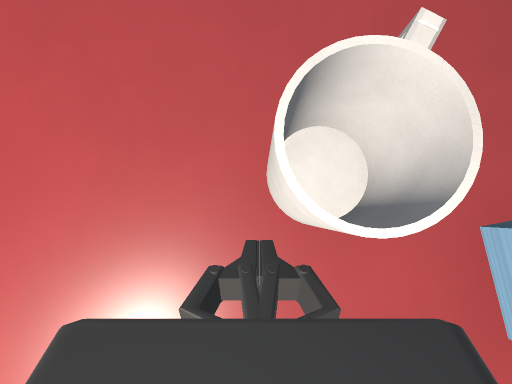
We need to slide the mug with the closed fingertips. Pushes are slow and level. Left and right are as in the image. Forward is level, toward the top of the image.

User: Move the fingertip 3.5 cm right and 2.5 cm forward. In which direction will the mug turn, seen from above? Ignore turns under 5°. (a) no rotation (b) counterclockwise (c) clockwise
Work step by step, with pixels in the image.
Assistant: The push goes from (259, 251) to (319, 208).
In the image, it goes mostly right.
The center of mass is at (340, 153).
The push's line passes below the center of mass.
Pushing right, below the center of mass, turns it counterclockwise.
Answer: b

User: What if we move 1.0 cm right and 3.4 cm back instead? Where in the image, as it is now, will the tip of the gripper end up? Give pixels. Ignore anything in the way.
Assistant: (277, 312)

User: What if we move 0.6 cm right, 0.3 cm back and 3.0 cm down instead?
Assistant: (267, 249)

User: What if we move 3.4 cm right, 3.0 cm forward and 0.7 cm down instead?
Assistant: (314, 198)

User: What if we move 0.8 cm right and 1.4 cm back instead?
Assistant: (274, 276)

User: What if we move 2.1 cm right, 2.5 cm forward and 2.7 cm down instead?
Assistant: (290, 207)
